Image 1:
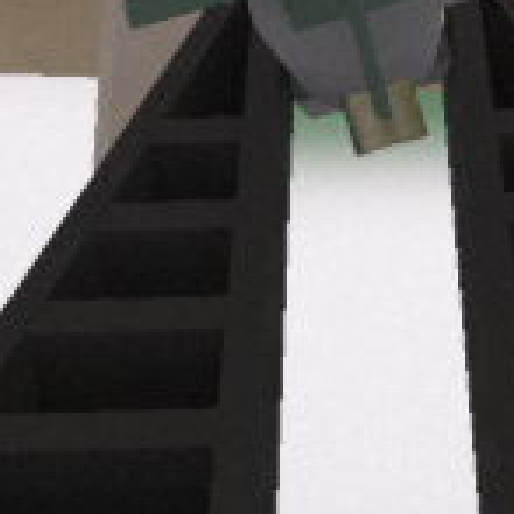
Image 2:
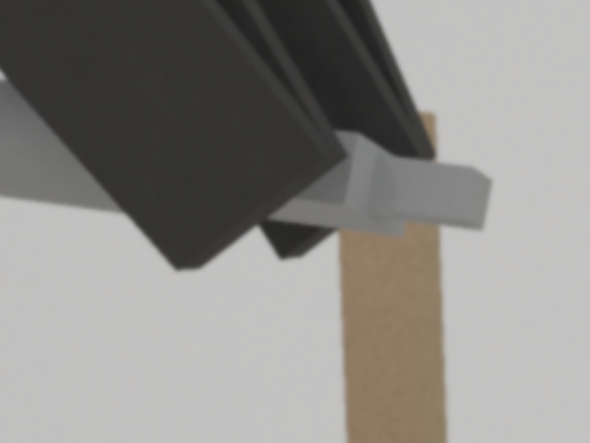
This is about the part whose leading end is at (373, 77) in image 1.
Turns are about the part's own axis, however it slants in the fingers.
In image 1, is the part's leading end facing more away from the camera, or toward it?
Away

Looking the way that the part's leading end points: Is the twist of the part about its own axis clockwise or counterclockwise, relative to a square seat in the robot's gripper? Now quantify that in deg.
Counterclockwise, 14°

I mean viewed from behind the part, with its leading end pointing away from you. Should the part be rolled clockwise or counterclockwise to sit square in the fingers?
Clockwise
